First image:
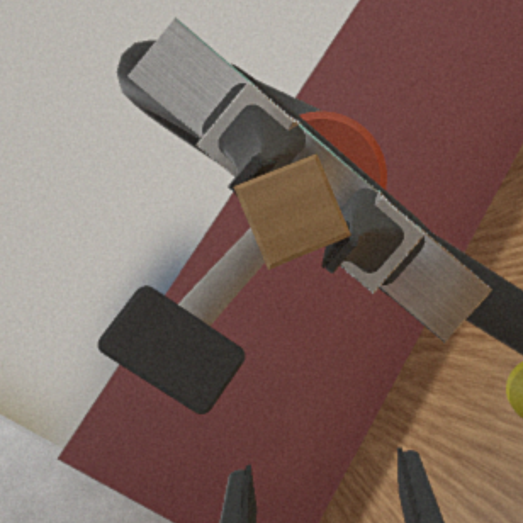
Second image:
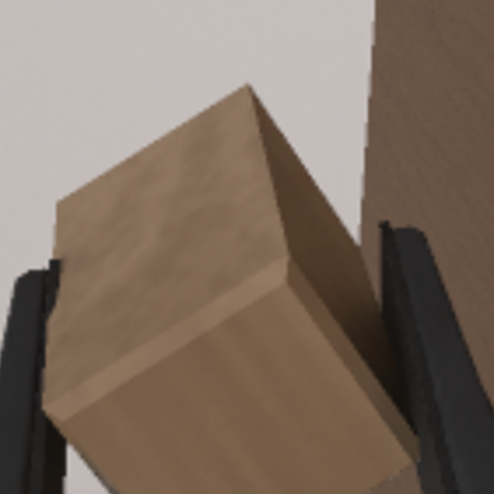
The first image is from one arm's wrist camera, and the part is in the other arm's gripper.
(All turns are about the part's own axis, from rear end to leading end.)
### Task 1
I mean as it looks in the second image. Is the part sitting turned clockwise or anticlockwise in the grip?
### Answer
anticlockwise
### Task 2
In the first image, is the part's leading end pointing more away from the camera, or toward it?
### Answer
toward
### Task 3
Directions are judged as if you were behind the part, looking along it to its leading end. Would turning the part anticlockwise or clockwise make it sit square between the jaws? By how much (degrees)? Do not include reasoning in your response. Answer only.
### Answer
27° clockwise
